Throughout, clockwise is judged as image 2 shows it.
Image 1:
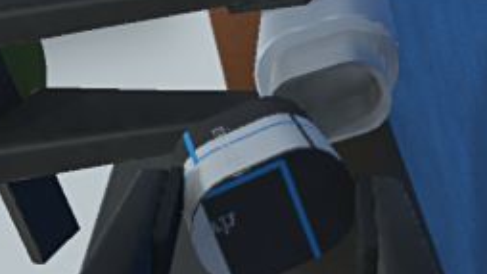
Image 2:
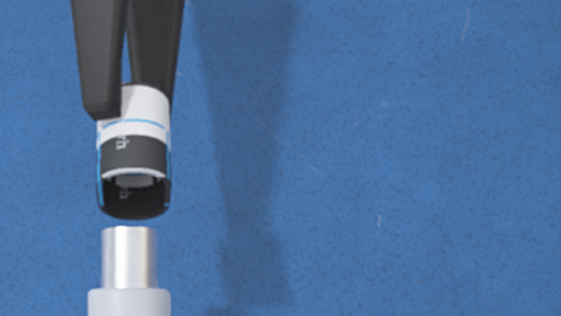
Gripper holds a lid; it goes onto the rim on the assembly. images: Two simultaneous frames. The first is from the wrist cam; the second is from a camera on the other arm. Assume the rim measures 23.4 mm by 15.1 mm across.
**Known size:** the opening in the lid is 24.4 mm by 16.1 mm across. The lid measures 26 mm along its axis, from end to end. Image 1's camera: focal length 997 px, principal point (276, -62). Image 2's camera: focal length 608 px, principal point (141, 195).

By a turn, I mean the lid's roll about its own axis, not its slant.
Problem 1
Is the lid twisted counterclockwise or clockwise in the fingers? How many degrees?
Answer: Clockwise, 22°
